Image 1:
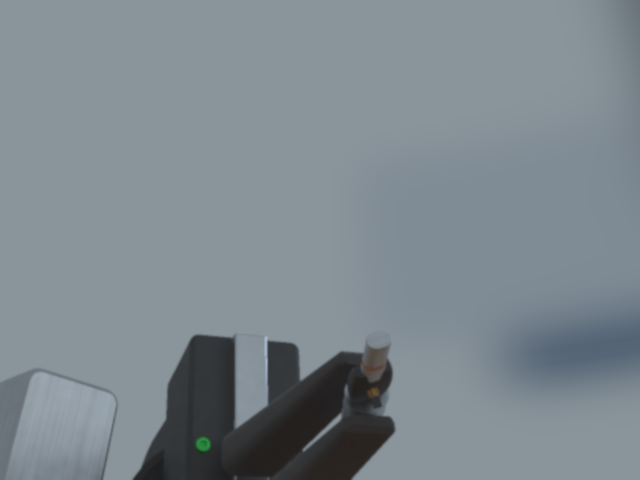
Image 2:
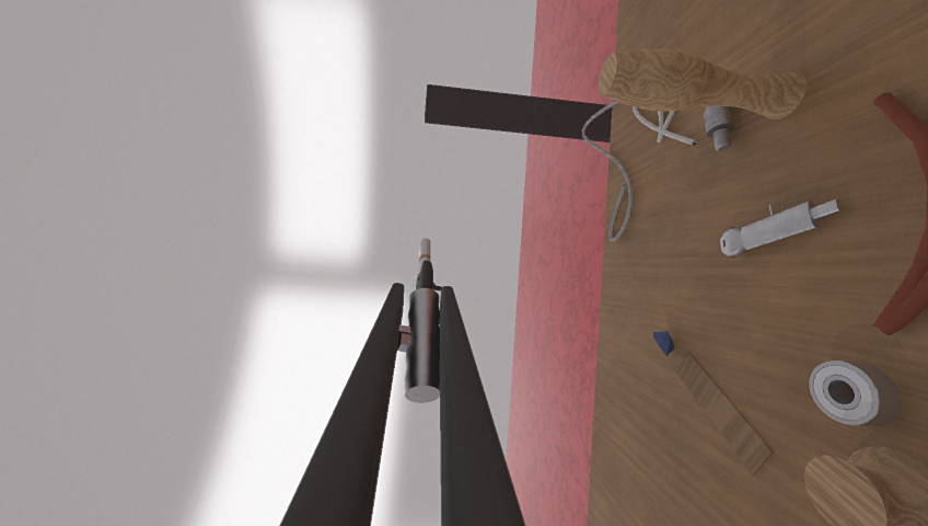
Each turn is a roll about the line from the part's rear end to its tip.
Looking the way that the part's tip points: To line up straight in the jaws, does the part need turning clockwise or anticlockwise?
anticlockwise
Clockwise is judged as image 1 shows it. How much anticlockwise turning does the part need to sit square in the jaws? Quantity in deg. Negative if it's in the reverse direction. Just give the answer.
-15
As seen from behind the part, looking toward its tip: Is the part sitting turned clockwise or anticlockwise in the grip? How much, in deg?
15 deg clockwise
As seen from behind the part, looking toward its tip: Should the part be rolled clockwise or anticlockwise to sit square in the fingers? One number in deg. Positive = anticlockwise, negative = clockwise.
15
